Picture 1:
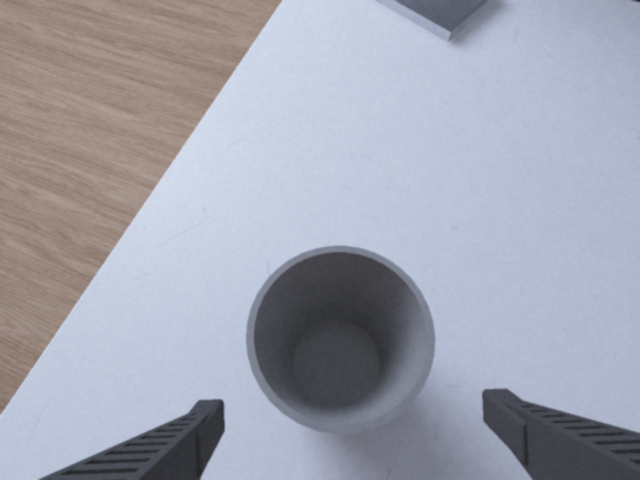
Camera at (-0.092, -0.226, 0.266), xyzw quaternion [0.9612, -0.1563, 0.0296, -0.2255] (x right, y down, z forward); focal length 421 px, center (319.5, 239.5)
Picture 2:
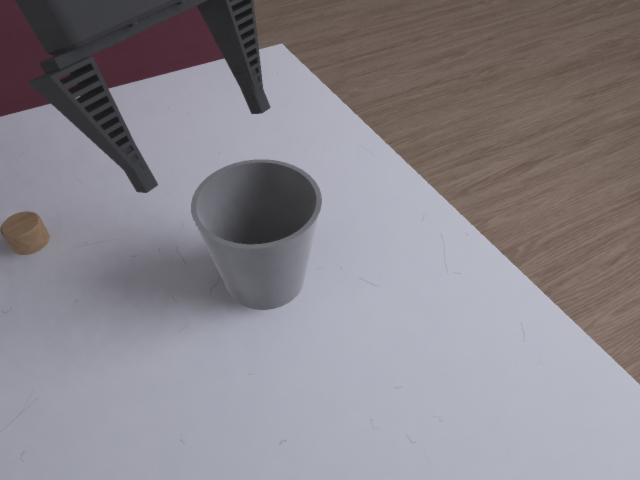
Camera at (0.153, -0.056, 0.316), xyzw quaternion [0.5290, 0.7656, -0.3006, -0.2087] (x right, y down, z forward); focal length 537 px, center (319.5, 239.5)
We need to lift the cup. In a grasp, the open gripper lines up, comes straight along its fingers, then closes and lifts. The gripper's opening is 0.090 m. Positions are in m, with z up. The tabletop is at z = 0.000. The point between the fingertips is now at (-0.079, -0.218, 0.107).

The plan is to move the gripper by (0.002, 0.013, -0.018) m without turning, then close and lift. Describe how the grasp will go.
The fingers miss it, and close on air.

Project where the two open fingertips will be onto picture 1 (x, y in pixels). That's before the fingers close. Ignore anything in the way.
(232, 385) and (456, 376)

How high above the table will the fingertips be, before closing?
0.090 m
